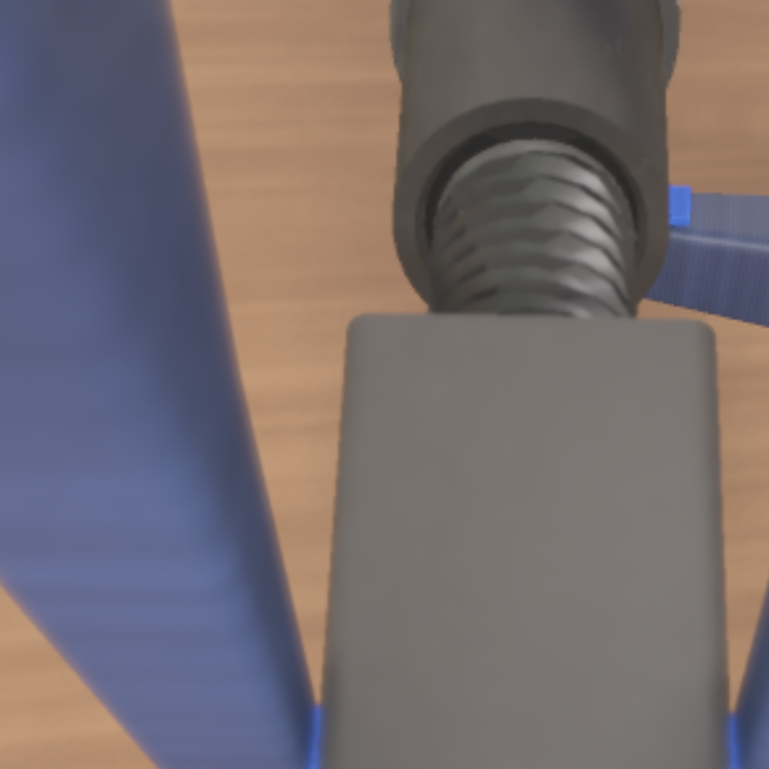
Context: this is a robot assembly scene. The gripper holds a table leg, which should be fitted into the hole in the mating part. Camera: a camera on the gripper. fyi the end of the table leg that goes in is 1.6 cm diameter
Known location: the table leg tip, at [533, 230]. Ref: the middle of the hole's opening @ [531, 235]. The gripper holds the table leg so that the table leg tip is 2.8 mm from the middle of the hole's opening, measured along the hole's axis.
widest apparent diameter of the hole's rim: 214 px
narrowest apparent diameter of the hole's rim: 191 px
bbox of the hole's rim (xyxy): [424, 132, 638, 323]
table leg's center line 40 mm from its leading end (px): [526, 662]
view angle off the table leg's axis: 38.4°
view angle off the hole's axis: 38.6°
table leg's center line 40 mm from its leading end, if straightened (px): [526, 662]
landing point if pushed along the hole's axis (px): [533, 205]
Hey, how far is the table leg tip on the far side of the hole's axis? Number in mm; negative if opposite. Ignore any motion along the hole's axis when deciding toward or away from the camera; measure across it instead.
-3
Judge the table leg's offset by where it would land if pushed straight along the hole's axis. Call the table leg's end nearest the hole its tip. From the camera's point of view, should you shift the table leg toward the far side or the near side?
The far side
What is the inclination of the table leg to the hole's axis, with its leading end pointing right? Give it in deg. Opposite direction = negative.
0.0
